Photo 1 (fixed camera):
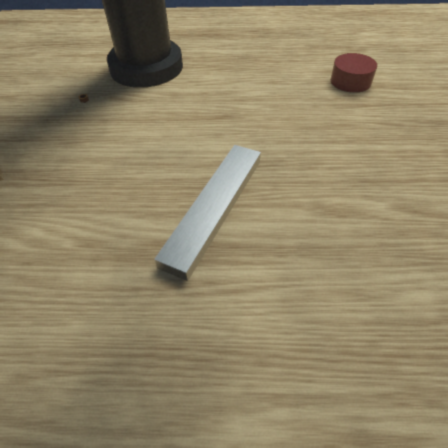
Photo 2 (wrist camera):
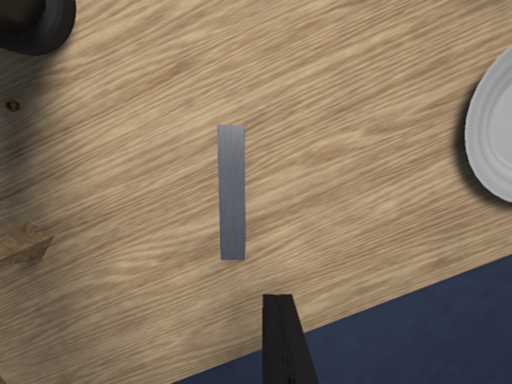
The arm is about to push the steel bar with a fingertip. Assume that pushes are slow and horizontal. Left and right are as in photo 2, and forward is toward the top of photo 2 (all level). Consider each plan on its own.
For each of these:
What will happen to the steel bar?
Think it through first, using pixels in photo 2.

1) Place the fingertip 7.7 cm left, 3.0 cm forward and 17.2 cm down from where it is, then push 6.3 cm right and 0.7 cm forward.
Center of mass: (232, 194)
Path: (184, 169) to (248, 162)
Looking along the push, its line passes 3.1 cm left of the center of mass.
Pushing on the left turns it clockwise.
Answer: It slides, and turns clockwise by about 25° (seen from above).

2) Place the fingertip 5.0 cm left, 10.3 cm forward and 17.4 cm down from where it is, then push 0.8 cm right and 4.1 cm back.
Center of mass: (232, 194)
Path: (209, 92) to (219, 137)
Looking along the push, its line passes 0.1 cm right of the center of mass.
That leaves almost no lever to turn it.
Answer: It slides along with almost no turn.

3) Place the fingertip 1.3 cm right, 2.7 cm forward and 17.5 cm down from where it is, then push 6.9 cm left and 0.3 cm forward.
Center of mass: (232, 194)
Path: (274, 172) to (205, 169)
Looking along the push, its line passes 2.5 cm right of the center of mass.
Pushing on the right turns it counterclockwise.
Answer: It slides, and turns counterclockwise by about 35° (seen from above).

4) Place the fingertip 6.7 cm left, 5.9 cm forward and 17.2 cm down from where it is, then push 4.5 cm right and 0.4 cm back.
Center of mass: (232, 194)
Path: (192, 139) to (239, 143)
Looking along the push, its line passes 5.2 cm left of the center of mass.
Pushing on the left turns it clockwise.
Answer: It slides, and turns clockwise by about 20° (seen from above).

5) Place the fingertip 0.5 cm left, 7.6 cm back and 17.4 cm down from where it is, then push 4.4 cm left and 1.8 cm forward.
Center of mass: (232, 194)
Path: (256, 265) to (216, 250)
Looking along the push, its line passes 6.4 cm left of the center of mass.
Pushing on the left turns it clockwise.
Answer: It slides, and turns clockwise by about 20° (seen from above).

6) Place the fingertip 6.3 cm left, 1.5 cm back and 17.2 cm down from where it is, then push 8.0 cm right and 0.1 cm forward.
Center of mass: (232, 194)
Path: (200, 212) to (278, 211)
Looking along the push, its line passes 1.8 cm right of the center of mass.
Pushing on the right turns it counterclockwise.
Answer: It slides, and turns counterclockwise by about 50° (seen from above).
